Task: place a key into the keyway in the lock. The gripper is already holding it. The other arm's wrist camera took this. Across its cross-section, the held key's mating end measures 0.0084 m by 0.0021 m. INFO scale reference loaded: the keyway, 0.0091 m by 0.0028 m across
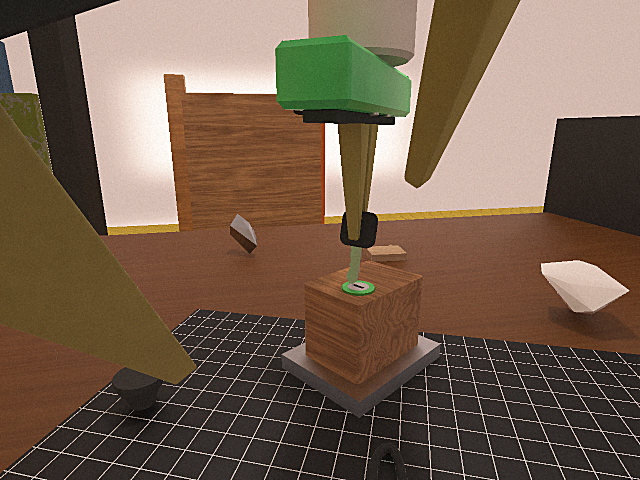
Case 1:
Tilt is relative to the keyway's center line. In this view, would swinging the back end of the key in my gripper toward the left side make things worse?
No
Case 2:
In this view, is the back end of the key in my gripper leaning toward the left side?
No
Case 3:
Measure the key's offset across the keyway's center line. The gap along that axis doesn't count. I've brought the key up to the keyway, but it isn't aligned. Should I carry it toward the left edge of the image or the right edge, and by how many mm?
The right edge, 4.8 mm
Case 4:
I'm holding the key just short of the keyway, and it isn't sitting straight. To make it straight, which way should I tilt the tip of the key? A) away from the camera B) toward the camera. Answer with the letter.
A
